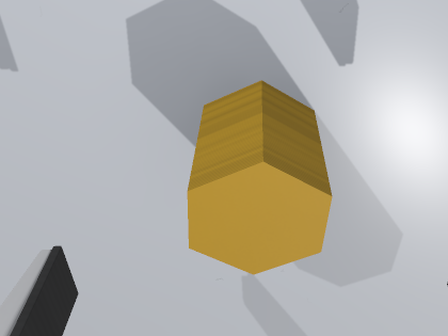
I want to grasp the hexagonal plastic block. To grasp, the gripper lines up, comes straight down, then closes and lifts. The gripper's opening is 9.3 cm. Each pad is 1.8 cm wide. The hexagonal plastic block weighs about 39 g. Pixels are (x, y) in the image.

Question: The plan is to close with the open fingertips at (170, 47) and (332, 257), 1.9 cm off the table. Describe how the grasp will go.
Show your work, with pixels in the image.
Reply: Way in: clear.
The fingers overlap it by 1.9 cm from their tips.
Width at the pads: 3.6 cm
Once gripped, the pads press on it head-on.
Weight: about 39 g
Center of mass: (257, 172), 0.3 cm horizontally from the middle of where it's gripped
The pads can hold that.
Answer: It's held firmly, and lifts cleanly.
